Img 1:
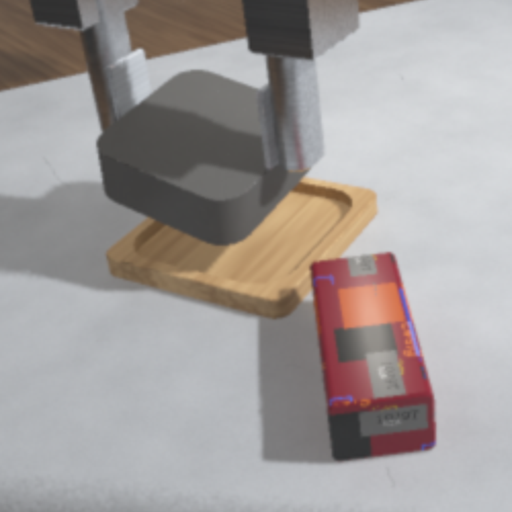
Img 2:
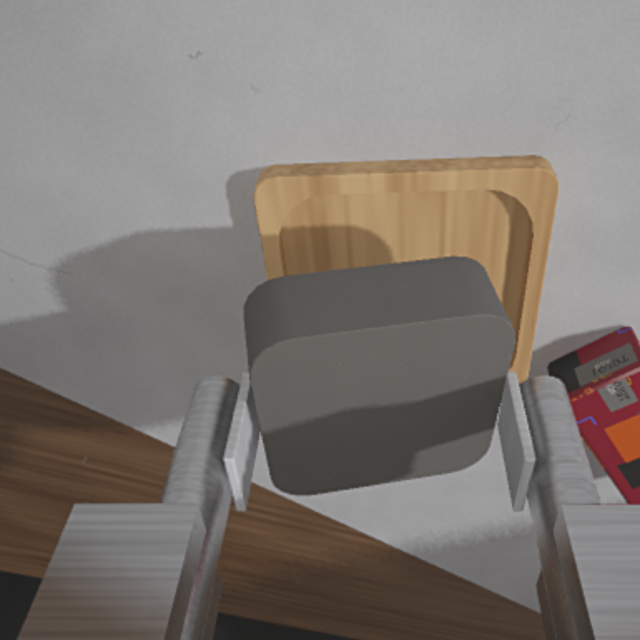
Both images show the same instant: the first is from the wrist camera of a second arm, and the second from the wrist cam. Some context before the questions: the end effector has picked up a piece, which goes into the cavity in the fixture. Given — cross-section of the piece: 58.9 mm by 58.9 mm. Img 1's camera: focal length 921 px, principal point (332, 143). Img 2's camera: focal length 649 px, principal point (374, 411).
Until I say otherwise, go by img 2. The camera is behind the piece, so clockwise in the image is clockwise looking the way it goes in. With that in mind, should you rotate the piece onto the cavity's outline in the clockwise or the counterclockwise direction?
Rotate it in the counterclockwise direction.
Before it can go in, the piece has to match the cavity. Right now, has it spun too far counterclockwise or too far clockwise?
clockwise
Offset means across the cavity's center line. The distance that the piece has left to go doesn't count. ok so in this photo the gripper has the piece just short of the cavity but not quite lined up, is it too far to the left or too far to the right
too far to the left
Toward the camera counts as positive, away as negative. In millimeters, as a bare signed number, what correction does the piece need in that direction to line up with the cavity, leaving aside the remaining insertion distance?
2.8
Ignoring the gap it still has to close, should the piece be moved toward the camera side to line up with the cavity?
Yes
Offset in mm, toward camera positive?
-2.8 mm
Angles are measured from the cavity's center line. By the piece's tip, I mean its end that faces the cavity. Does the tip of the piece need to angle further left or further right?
Further right
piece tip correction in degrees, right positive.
11
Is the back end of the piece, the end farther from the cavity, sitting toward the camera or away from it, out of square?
Away from it
